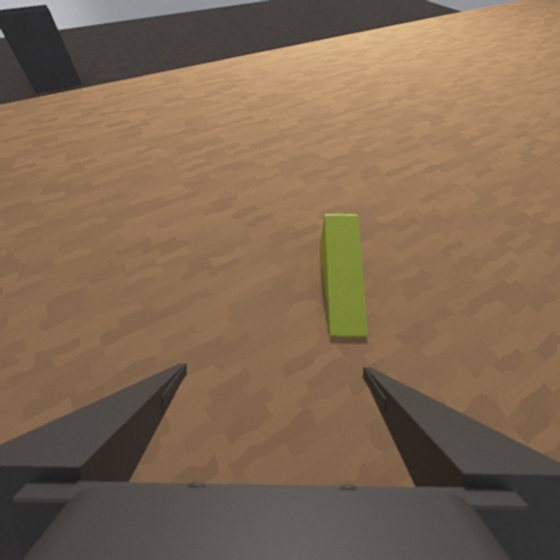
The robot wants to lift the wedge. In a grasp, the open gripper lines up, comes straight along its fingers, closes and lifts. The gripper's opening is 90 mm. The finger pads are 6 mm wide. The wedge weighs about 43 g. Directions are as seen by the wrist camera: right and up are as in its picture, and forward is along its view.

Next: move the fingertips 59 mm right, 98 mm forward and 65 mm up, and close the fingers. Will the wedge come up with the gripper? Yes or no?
Yes

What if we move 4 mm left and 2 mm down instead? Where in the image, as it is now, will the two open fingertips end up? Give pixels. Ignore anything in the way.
(178, 371) and (354, 375)

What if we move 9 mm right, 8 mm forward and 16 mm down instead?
(208, 394) and (376, 397)

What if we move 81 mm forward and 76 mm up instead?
(218, 239) and (335, 242)
